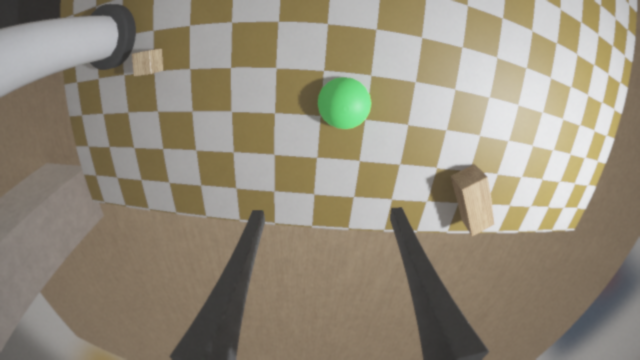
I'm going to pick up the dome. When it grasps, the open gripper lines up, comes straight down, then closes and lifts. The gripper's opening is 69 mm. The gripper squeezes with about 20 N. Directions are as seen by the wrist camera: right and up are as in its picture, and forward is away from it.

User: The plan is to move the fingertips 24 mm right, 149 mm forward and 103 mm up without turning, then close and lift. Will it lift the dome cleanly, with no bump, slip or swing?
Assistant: Yes.

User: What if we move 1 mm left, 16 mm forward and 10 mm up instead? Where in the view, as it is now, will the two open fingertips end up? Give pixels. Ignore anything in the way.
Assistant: (268, 196) and (382, 193)

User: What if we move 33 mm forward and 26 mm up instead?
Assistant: (274, 170) and (378, 168)

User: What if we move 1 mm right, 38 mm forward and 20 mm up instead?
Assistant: (277, 178) and (378, 176)

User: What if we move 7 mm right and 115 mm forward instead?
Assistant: (295, 200) and (366, 198)

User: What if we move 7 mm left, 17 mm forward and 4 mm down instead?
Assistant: (259, 218) and (372, 216)

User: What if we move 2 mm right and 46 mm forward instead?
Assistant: (280, 207) and (377, 205)

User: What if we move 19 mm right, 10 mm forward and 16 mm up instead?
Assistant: (299, 186) and (416, 183)

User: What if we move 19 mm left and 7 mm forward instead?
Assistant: (234, 213) and (353, 212)
